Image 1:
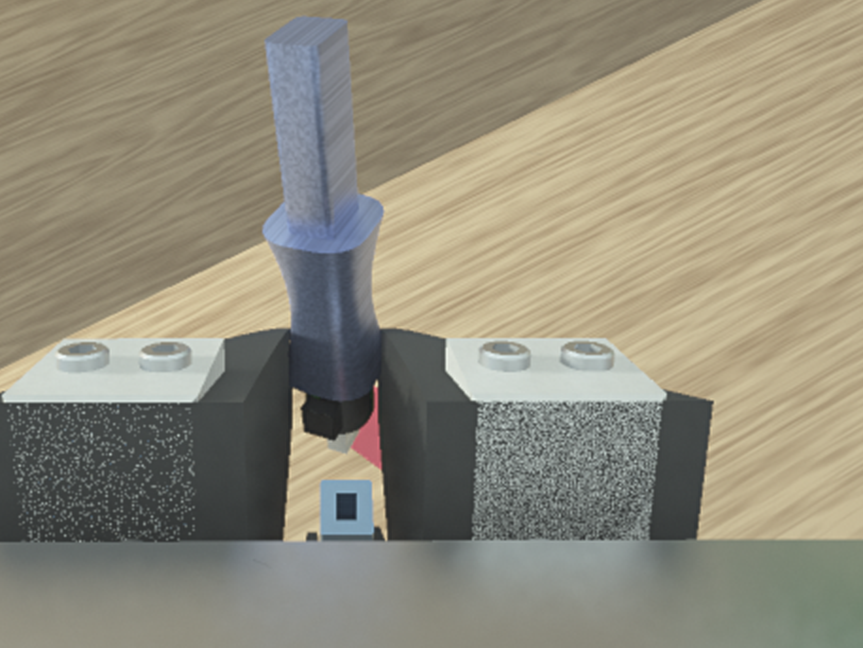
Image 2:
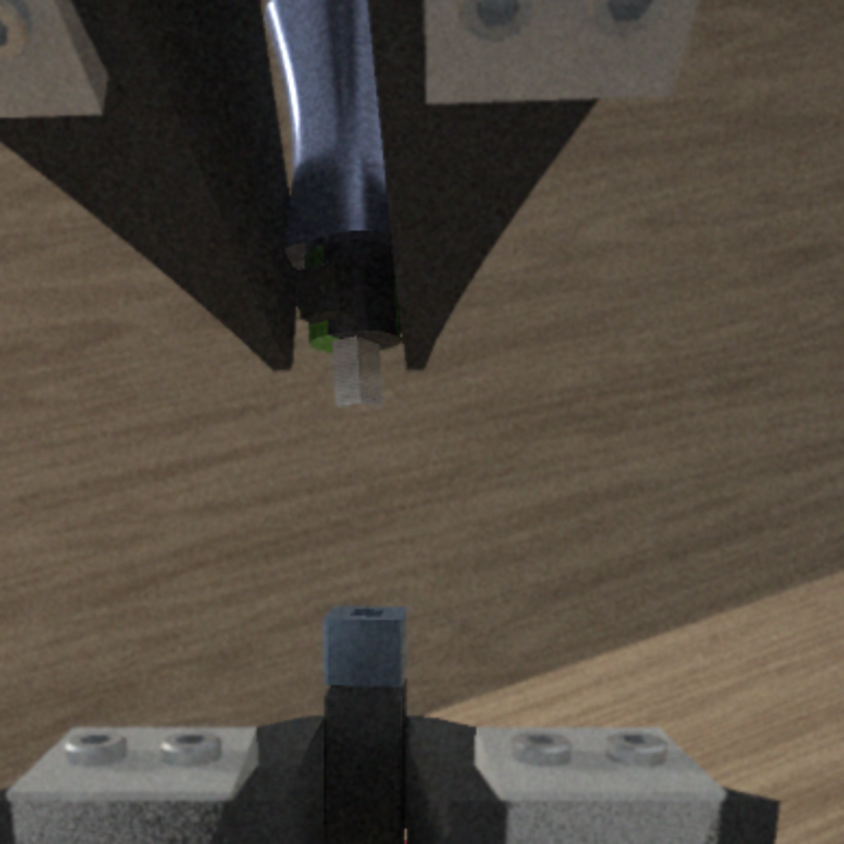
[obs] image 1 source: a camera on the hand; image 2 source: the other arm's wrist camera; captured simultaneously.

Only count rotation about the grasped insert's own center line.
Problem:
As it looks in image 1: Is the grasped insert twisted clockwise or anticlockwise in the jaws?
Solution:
clockwise
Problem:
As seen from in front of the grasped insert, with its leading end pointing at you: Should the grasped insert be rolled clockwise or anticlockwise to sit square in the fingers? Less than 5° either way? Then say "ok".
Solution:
clockwise
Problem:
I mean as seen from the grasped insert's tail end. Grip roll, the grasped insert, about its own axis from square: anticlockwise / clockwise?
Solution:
clockwise
